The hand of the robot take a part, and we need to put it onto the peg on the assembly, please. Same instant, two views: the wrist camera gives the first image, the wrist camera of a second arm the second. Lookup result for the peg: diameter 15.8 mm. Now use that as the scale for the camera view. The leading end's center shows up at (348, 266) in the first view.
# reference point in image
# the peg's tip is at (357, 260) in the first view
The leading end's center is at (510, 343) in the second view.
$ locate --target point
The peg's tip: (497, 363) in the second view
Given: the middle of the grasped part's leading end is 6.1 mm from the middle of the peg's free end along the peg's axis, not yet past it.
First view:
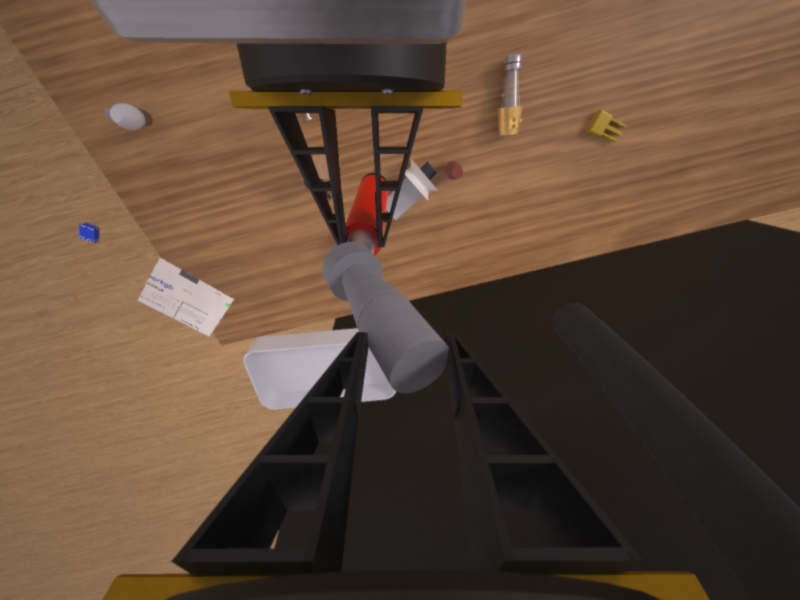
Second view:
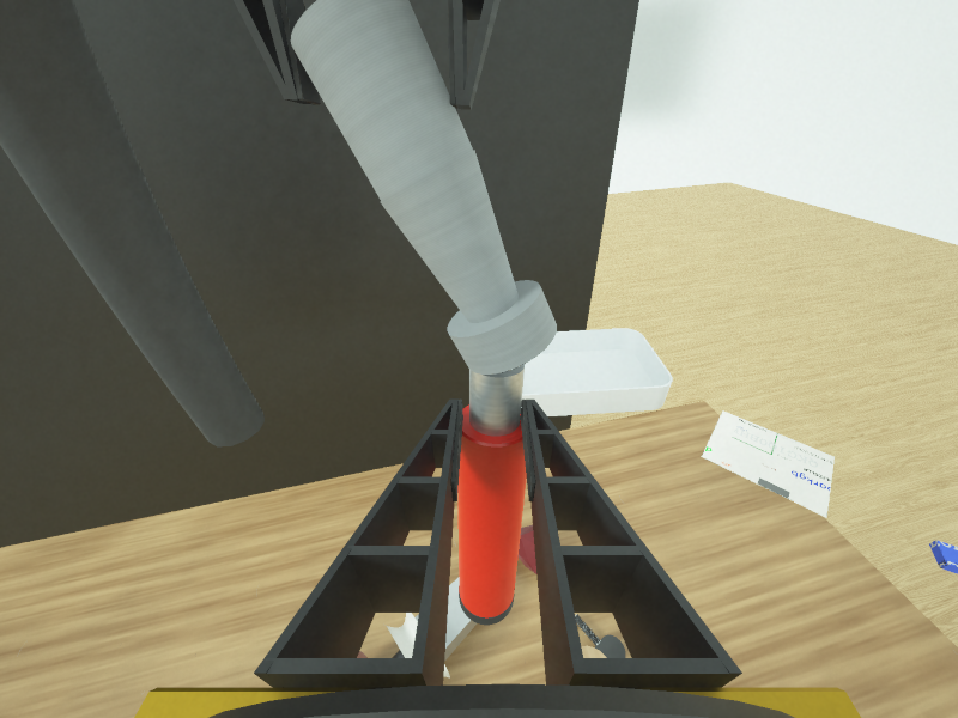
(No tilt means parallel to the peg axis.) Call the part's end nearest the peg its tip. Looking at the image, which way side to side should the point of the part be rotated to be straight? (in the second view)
Left
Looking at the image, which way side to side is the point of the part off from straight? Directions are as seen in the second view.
Right
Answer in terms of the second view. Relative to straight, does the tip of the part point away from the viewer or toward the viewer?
away
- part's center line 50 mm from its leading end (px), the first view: (389, 324)
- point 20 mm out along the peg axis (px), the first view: (351, 282)
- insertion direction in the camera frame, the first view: [-0.01, -0.62, 0.78]
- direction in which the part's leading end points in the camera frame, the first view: [-0.46, -0.53, 0.72]
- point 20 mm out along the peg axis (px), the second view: (500, 295)
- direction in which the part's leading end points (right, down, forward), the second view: [0.43, 0.78, 0.45]
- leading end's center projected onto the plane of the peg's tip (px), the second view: (509, 363)
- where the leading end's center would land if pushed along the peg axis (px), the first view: (350, 260)
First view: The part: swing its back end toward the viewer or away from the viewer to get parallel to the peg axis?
away
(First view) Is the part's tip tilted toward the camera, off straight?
No.
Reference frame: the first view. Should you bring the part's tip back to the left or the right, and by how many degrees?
The right, 25°
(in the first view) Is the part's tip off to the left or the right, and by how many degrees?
The left, 25°
